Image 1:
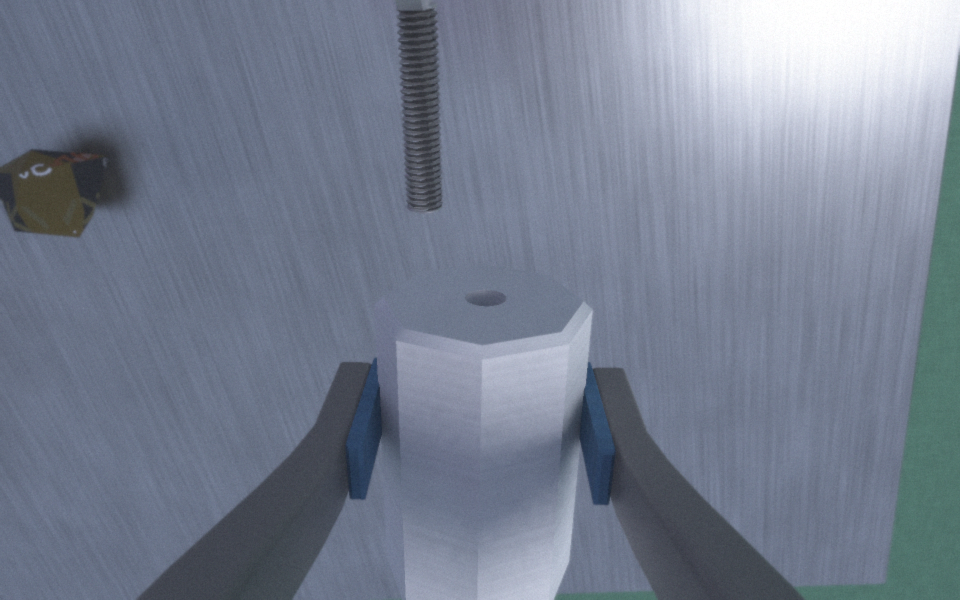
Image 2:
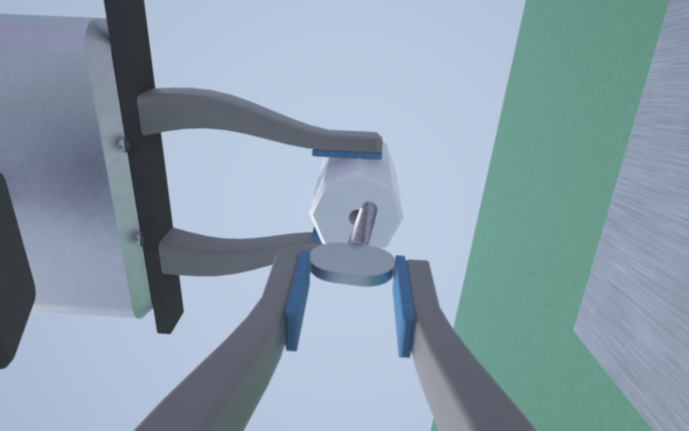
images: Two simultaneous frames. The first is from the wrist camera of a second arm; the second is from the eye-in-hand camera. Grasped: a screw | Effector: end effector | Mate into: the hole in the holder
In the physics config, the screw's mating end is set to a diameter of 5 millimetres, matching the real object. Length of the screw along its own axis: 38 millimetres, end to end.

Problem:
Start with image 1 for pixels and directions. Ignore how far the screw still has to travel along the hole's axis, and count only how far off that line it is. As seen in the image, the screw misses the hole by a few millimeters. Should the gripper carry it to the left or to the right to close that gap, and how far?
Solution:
To the right, 8.3 mm
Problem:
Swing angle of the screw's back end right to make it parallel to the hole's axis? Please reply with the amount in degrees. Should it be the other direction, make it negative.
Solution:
1
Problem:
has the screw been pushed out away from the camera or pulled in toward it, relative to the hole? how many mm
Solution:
pushed out away from the camera, 3.5 mm
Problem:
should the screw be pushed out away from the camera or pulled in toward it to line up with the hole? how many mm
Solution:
pulled in toward the camera, 3.5 mm
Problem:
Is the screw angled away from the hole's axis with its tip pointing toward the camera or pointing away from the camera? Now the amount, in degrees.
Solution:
8 deg away
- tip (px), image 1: [424, 207]
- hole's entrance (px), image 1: [485, 297]
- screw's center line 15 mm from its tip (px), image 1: [420, 93]
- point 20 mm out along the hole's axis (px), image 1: [488, 150]
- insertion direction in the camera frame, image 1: [-0.02, 0.92, 0.40]
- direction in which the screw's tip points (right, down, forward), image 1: [-0.01, 0.86, 0.52]
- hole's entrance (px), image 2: [357, 217]
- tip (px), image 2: [369, 209]
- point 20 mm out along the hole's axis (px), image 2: [356, 248]
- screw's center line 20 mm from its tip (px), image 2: [359, 240]
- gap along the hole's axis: 11.7 mm
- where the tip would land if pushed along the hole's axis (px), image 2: [369, 193]
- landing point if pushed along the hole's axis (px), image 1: [426, 287]
